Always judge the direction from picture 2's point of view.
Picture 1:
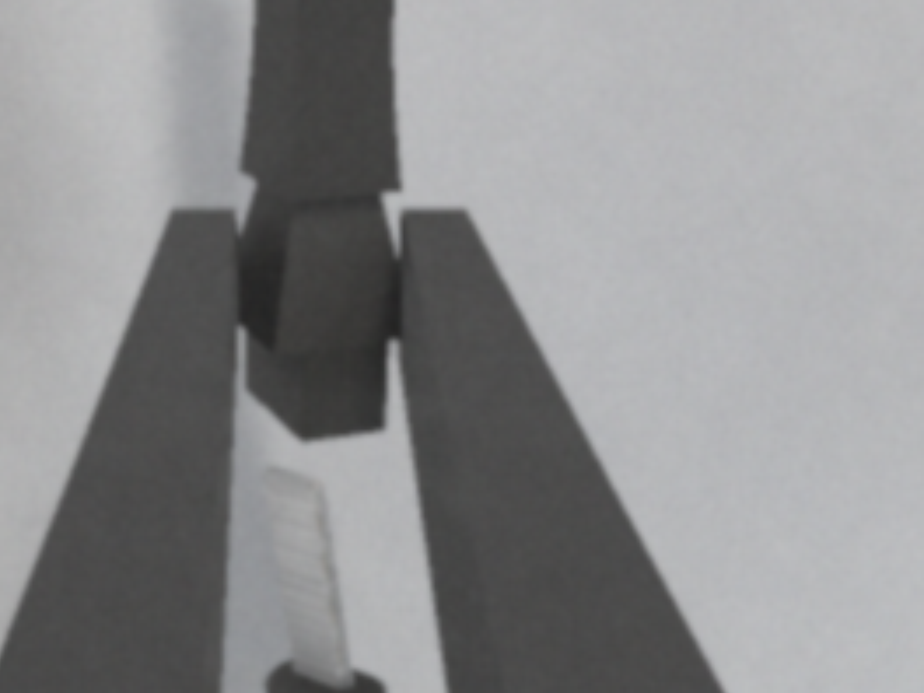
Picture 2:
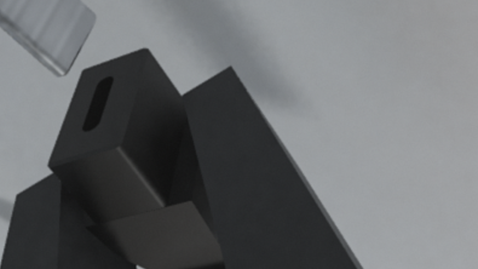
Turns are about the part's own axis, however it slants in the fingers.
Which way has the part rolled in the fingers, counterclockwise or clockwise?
clockwise
